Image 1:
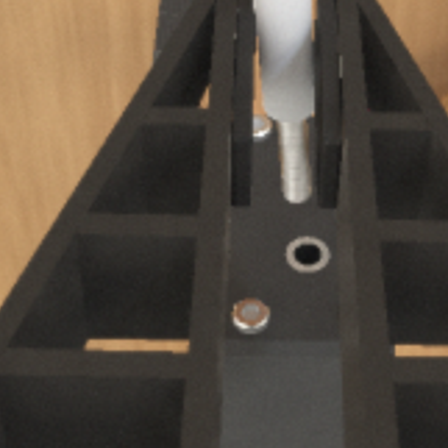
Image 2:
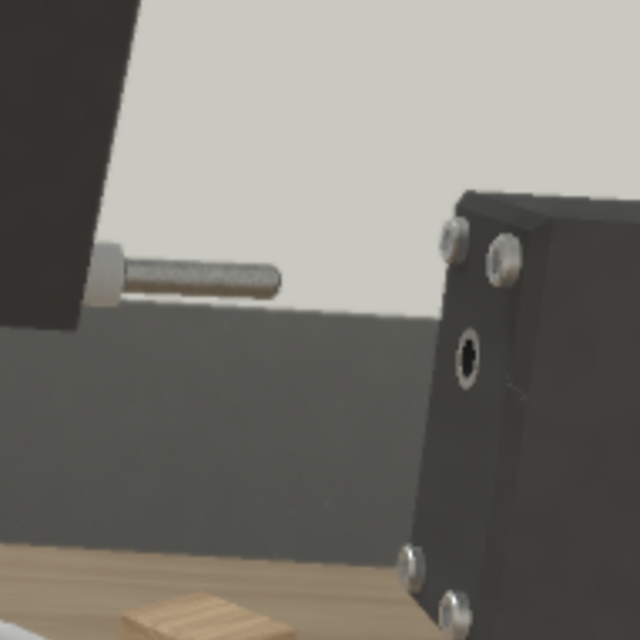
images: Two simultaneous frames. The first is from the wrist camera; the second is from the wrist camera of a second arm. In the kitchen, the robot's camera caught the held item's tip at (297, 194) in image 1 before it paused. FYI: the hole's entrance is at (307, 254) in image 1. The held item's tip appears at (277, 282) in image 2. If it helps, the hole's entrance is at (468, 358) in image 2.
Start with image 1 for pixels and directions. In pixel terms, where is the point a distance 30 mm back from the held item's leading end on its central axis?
(284, 34)
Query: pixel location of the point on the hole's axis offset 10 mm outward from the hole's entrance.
(309, 213)
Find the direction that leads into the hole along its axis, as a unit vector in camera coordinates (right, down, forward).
[-0.01, 0.77, 0.64]
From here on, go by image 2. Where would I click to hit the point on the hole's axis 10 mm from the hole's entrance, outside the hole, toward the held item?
(379, 353)
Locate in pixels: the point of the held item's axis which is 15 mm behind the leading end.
(144, 276)
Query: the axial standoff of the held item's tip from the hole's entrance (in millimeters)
22.8 mm
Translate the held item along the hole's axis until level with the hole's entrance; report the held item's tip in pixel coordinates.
(483, 294)
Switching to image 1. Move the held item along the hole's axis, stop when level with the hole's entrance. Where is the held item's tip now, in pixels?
(294, 293)
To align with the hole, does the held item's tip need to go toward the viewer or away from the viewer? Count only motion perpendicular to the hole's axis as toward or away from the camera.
away
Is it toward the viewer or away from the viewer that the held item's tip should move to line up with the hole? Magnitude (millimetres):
away, 7.8 mm
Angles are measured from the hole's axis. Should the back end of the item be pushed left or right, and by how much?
Right, 4°
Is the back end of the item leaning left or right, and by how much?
Left, 4°
